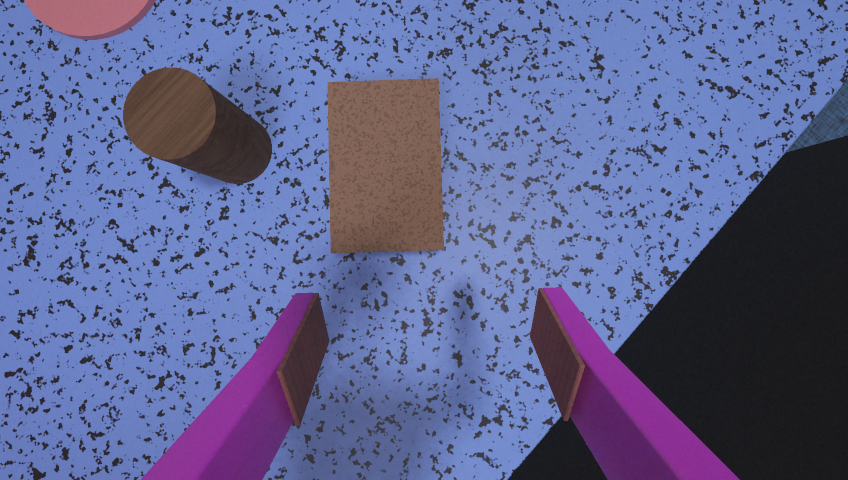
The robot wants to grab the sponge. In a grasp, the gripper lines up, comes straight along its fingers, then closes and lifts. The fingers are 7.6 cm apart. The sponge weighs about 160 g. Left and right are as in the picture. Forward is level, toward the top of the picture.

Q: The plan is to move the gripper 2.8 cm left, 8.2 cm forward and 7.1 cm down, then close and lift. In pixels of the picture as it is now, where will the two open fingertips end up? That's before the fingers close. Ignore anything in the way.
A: (318, 154) and (445, 150)

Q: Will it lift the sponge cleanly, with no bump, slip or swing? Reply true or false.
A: true

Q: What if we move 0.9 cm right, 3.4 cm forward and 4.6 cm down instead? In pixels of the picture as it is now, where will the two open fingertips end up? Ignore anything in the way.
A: (371, 231) and (519, 227)

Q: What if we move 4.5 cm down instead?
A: (353, 298) and (503, 295)

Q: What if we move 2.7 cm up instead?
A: (292, 338) and (566, 332)
